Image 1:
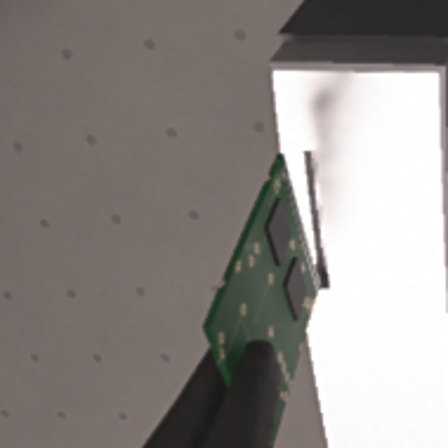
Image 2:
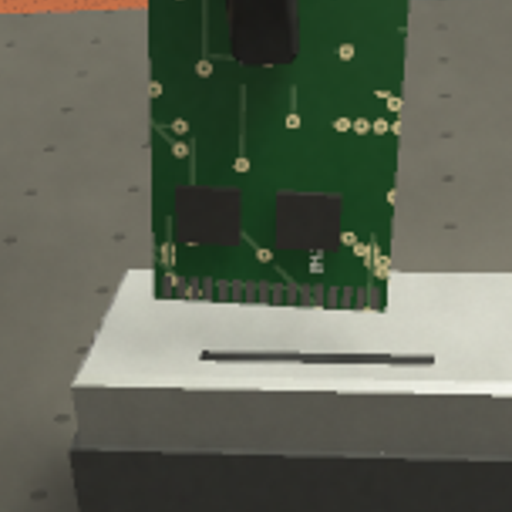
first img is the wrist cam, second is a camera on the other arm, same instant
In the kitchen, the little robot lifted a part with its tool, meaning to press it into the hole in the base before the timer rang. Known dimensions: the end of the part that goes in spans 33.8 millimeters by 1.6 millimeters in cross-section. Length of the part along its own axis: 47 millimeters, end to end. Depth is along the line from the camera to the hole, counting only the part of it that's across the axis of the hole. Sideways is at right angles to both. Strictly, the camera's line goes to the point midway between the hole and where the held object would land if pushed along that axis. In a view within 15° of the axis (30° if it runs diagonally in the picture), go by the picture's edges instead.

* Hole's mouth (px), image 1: [316, 222]
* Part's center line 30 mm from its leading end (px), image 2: [275, 109]
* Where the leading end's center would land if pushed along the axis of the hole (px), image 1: [312, 197]
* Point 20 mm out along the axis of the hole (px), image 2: [307, 236]
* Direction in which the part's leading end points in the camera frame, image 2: [-0.04, 0.81, 0.59]
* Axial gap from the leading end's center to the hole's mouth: 9.3 mm
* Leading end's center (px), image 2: [270, 303]

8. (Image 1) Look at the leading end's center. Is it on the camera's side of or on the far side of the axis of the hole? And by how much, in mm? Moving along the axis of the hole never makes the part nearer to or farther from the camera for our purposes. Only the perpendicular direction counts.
Camera's side, 5.3 mm

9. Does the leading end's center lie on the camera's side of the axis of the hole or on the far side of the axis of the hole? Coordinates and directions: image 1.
Camera's side
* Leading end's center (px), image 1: [300, 221]

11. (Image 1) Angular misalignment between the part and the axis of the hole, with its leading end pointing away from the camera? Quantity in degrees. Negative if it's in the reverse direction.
-5

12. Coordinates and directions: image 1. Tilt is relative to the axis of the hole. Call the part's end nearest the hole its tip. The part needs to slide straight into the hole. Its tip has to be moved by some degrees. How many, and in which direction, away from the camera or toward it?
5 degrees, away from the camera.
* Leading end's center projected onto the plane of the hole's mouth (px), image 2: [274, 358]
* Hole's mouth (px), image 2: [316, 358]
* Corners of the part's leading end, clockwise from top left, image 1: [277, 152], [285, 151], [321, 285], [314, 285]

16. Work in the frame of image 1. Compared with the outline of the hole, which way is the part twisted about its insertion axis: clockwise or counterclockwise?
It's twisted counterclockwise.

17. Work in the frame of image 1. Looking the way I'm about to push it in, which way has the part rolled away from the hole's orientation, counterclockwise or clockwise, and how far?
Counterclockwise, 5°.
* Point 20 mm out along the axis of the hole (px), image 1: [292, 278]

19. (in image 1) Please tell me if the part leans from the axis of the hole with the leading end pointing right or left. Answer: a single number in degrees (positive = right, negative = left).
-3

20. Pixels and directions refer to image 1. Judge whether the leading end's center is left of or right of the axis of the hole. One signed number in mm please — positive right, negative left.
-3.2

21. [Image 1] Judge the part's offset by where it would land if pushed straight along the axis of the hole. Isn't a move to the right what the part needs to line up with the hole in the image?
Yes
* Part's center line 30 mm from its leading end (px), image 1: [261, 327]
